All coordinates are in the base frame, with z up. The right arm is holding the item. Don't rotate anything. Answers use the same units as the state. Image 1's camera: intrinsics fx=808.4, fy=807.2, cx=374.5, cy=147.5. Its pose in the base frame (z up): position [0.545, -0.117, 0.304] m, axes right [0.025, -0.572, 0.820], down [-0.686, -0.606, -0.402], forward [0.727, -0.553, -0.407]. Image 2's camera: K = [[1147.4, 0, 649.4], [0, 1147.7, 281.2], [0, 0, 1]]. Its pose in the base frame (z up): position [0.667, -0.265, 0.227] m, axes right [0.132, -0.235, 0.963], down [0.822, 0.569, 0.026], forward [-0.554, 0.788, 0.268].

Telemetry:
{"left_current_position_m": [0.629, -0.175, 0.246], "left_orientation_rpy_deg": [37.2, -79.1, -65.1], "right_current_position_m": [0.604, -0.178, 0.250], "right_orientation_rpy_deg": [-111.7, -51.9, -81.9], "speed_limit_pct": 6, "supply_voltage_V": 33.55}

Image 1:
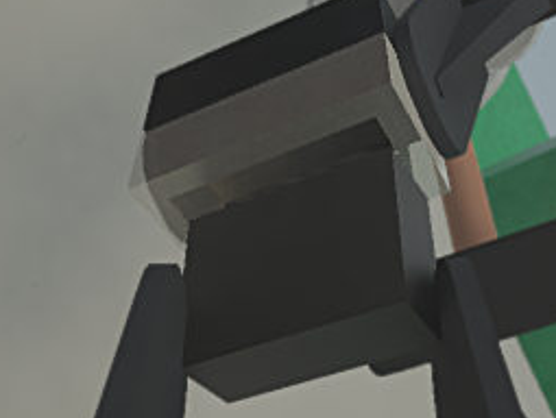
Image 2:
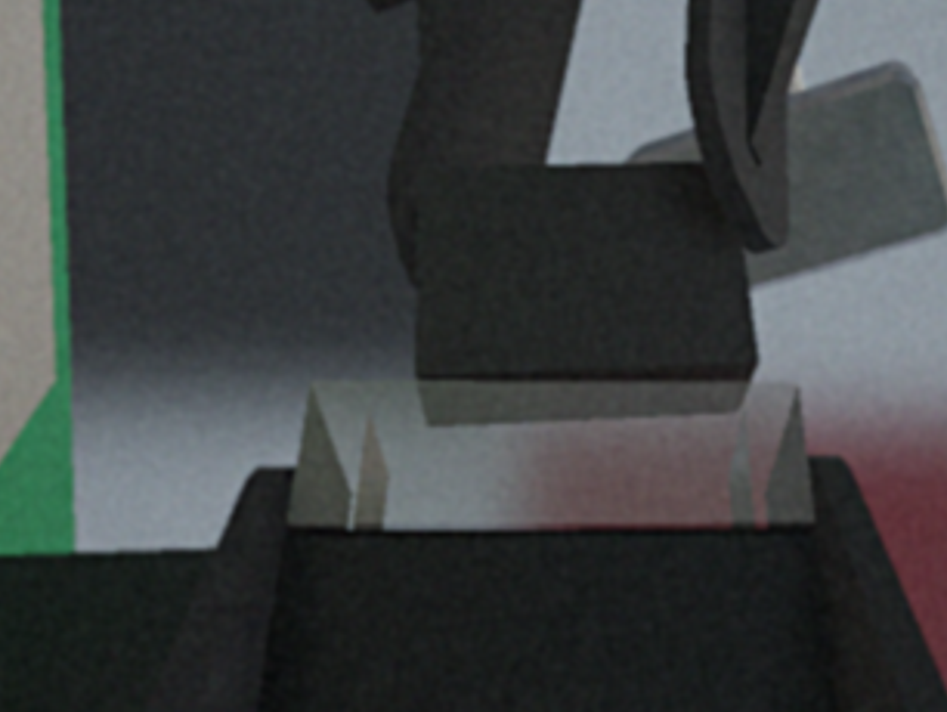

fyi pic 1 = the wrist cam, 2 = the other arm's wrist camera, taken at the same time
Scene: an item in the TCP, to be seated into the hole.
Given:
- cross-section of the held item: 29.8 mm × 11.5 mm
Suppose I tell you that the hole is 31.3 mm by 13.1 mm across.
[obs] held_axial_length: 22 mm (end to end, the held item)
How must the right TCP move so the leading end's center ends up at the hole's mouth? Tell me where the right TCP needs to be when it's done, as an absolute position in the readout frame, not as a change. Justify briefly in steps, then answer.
Now at [0.604, -0.178, 0.250]
Move by [0.004, 0.000, -0.003]
x: 0.604 + 0.004 = 0.608
y: -0.178 + 0.000 = -0.178
z: 0.250 - 0.003 = 0.247
=> [0.608, -0.178, 0.247]
